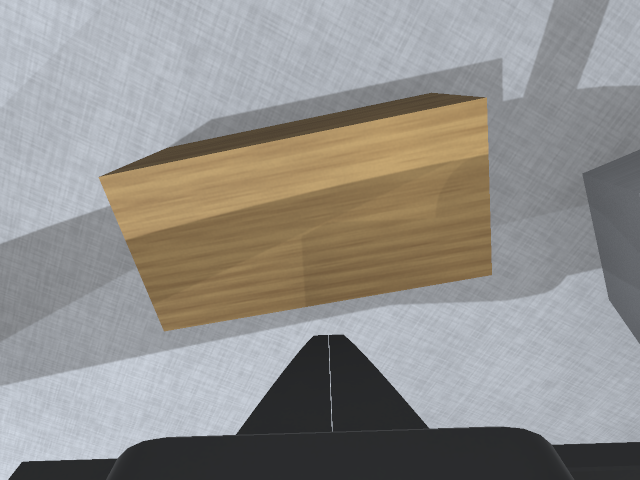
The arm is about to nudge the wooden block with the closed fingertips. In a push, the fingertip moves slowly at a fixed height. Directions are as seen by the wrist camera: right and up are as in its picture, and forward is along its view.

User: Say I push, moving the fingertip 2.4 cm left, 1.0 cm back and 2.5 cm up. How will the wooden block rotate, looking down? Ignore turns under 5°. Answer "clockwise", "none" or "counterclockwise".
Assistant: clockwise

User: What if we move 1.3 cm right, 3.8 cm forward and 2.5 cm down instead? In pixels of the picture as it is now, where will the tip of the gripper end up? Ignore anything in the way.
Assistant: (356, 375)

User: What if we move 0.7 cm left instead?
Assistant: (309, 342)

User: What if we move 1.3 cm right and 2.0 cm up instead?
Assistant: (366, 284)

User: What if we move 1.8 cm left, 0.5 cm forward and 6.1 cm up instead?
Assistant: (276, 165)

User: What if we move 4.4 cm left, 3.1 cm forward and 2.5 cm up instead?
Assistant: (222, 263)

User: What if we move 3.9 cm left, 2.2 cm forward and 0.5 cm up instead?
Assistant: (229, 314)

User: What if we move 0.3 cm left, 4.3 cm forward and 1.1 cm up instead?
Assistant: (319, 292)

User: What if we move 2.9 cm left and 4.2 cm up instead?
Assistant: (243, 219)
